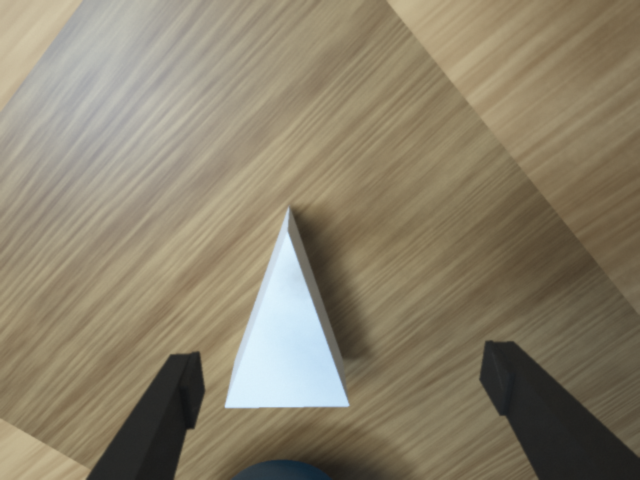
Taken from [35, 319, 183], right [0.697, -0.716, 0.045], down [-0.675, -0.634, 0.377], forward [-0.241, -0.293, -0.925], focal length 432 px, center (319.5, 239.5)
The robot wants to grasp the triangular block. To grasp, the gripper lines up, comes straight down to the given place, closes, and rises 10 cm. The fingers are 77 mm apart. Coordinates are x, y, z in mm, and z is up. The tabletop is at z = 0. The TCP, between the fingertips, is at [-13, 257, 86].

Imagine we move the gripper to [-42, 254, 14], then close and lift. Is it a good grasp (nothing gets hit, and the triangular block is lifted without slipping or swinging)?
Yes
